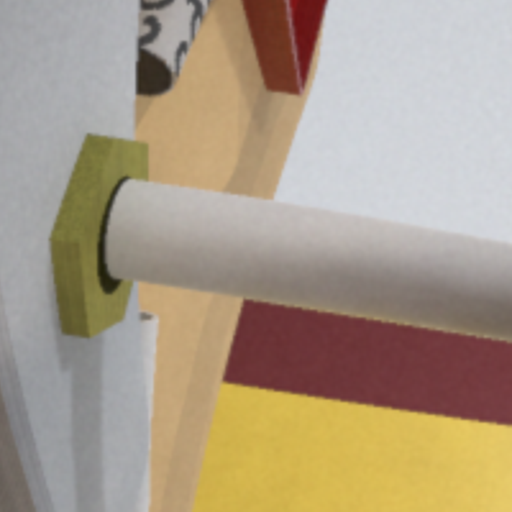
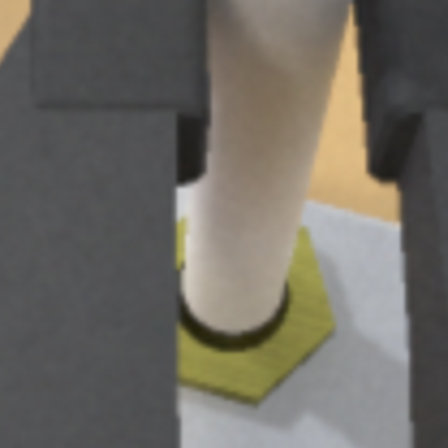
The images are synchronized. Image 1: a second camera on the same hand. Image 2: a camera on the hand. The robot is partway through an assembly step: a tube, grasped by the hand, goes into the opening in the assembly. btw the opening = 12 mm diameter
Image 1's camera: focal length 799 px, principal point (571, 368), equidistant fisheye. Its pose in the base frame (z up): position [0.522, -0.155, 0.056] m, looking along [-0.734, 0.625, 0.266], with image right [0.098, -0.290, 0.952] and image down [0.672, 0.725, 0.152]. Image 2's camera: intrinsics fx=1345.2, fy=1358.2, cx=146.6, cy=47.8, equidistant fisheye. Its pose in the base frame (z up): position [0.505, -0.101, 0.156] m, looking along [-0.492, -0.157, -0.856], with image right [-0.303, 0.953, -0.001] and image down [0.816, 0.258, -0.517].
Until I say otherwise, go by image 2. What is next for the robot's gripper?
Shift the tube 1.1 mm toward the camera. Then push it straight in.
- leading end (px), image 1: (123, 228)
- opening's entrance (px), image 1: (118, 235)
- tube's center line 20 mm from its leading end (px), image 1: (311, 258)
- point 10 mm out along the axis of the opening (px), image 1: (210, 249)
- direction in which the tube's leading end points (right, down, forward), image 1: [-0.95, -0.15, -0.27]
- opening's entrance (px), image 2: (230, 295)
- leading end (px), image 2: (233, 284)
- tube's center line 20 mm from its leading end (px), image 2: (246, 201)
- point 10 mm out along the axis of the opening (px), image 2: (236, 257)
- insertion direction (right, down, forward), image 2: [0.00, 0.52, 0.86]
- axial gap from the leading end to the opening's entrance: 0.2 mm
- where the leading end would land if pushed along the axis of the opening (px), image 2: (232, 285)
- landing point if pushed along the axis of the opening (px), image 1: (121, 228)
